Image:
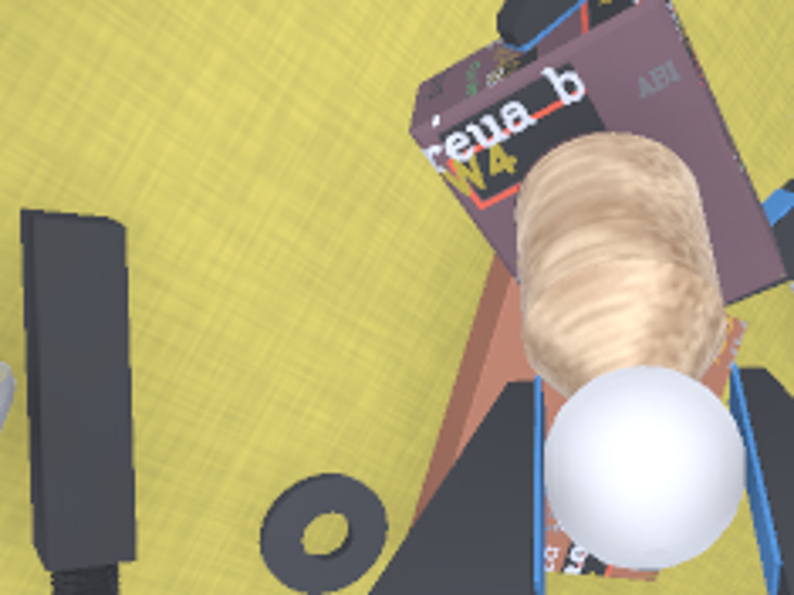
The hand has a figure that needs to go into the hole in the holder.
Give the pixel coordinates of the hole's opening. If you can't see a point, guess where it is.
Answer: [604, 217]

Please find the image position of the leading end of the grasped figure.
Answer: [608, 211]

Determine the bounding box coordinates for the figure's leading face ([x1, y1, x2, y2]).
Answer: [519, 134, 695, 277]

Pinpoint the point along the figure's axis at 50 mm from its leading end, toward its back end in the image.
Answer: [650, 511]

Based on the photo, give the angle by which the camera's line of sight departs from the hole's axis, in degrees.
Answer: 30°

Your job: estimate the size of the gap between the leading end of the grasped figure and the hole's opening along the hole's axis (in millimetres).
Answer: 6 mm

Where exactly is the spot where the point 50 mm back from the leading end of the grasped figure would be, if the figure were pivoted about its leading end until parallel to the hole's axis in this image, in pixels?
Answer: [631, 463]

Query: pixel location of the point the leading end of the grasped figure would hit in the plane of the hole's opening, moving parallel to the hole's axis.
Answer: [606, 189]

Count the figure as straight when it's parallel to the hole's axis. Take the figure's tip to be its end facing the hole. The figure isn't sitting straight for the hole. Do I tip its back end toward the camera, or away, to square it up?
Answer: Toward

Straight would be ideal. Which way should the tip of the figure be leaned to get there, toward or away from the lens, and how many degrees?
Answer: Away from the lens, 10°

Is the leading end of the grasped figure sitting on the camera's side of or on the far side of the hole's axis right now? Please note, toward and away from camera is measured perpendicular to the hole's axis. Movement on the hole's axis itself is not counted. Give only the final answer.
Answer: camera's side

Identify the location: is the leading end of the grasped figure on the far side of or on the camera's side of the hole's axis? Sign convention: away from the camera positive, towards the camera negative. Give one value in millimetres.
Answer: -4
